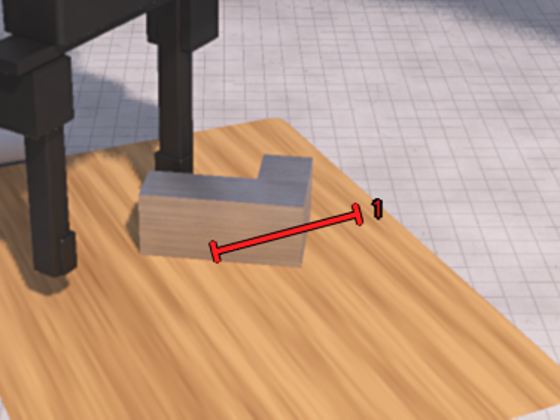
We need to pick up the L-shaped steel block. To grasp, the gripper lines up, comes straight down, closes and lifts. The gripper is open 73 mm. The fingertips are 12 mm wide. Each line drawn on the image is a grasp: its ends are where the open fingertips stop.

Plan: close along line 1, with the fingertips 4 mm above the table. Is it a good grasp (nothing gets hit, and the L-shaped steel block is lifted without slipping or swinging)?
No.
